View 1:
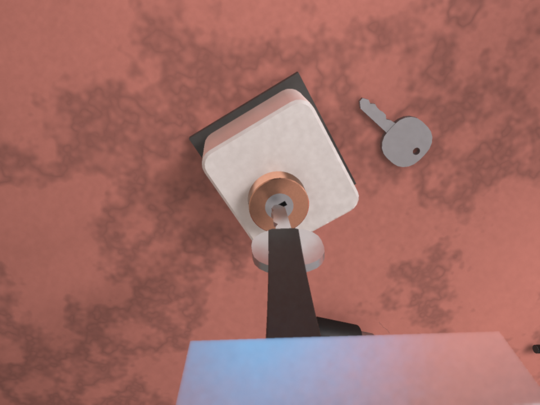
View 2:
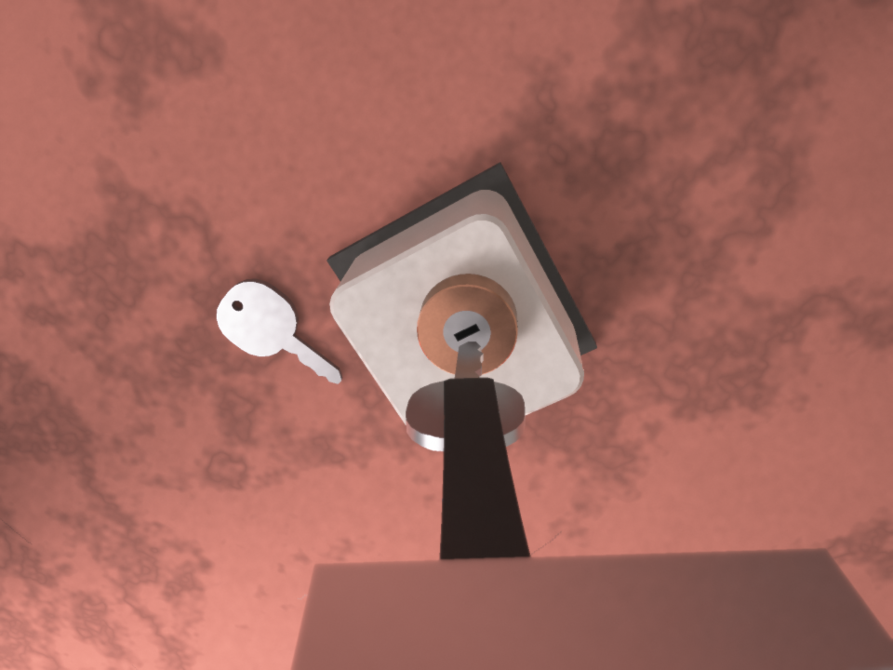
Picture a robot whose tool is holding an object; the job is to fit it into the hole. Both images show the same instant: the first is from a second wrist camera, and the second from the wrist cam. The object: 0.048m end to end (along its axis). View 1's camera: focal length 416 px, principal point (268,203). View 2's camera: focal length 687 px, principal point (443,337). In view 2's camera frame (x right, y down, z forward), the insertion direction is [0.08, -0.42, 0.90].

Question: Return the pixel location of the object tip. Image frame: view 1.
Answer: (276,206)
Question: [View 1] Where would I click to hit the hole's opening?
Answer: (279,206)
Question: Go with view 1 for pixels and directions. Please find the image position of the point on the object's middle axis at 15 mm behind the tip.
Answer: (280,223)
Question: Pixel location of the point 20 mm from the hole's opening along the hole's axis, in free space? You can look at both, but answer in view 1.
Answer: (285,227)
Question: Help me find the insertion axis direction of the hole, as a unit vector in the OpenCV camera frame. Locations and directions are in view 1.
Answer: [-0.10, -0.41, 0.91]
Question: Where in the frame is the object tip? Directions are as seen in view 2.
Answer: (472,345)
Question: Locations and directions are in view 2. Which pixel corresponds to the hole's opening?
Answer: (466,332)
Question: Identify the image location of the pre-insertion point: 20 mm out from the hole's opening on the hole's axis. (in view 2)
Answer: (462,367)
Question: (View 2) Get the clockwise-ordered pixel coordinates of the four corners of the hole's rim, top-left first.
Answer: (453,334), (476,323), (480,330), (457,341)
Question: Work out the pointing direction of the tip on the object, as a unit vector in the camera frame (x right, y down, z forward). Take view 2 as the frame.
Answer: [0.08, -0.41, 0.91]
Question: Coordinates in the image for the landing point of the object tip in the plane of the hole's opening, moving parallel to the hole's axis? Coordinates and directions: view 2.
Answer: (473,338)
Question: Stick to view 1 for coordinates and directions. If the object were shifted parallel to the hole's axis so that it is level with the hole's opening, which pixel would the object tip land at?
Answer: (275,203)
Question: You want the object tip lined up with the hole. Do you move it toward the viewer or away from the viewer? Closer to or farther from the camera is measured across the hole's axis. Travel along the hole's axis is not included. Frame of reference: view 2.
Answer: Toward
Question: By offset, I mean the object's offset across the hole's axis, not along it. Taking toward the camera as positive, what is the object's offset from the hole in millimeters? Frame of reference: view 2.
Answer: -2 mm
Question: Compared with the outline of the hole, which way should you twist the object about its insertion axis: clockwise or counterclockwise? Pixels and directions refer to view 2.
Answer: Twist it counterclockwise.
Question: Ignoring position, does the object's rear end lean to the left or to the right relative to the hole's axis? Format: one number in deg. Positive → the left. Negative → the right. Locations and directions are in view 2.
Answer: 0
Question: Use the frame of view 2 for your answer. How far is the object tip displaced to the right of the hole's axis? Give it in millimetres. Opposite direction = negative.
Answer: 2
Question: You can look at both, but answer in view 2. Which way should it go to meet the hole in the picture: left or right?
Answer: Left
